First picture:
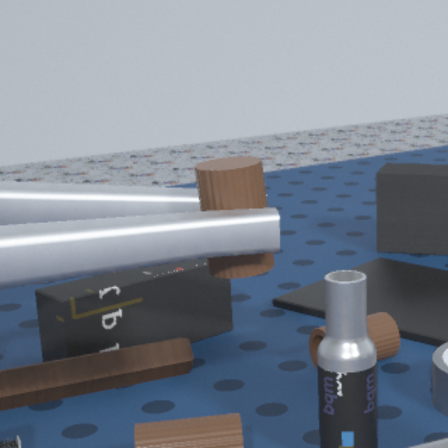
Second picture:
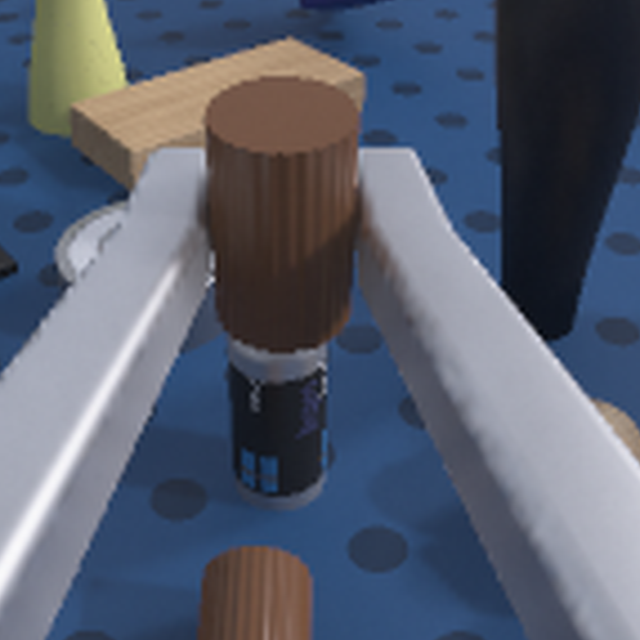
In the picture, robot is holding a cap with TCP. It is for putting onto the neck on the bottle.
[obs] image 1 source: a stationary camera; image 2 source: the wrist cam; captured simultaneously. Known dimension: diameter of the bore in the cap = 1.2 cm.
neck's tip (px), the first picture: (345, 276)
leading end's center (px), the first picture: (242, 268)
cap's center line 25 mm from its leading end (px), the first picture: (229, 173)
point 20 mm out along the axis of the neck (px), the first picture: (344, 203)
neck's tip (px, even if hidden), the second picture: (276, 220)
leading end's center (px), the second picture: (283, 307)
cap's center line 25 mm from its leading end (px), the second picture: (282, 134)
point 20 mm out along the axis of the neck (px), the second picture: (274, 98)
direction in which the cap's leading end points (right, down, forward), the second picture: [0.00, 0.85, 0.53]
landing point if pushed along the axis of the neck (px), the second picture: (283, 336)
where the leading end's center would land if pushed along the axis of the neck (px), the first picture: (243, 285)

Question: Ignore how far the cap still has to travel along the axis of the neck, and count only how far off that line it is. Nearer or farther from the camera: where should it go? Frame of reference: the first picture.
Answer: farther

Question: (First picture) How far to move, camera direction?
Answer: 4.9 mm away from the camera.

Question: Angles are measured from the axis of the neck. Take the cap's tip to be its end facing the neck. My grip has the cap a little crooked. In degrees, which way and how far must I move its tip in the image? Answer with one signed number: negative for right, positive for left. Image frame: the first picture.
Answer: 4°

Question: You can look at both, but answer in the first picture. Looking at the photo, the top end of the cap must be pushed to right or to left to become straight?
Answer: right

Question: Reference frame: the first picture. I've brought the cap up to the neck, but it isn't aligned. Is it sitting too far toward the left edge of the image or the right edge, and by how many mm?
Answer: The left edge, 26.9 mm

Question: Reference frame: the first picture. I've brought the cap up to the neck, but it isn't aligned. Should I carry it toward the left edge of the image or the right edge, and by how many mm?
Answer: The right edge, 26.9 mm

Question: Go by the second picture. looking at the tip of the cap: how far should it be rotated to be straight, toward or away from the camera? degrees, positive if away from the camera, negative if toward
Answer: -4°

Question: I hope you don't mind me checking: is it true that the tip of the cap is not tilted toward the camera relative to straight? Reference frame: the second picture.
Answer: Yes

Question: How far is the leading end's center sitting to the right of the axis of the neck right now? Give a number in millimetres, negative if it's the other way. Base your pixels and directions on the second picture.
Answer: 0.9
